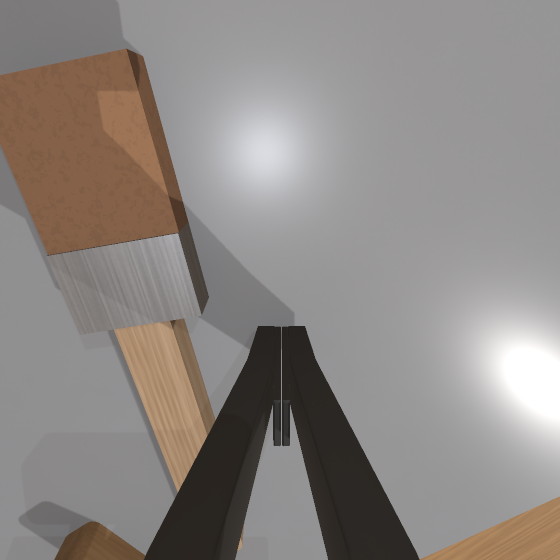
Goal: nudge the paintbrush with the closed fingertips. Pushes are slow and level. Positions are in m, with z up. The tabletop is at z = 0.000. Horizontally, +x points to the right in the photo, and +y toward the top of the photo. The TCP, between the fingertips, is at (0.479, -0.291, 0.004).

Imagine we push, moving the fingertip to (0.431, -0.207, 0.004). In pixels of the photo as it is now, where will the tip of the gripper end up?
(91, 61)

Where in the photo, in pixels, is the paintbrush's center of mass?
(151, 326)

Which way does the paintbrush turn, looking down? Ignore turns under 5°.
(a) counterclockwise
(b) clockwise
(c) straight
a
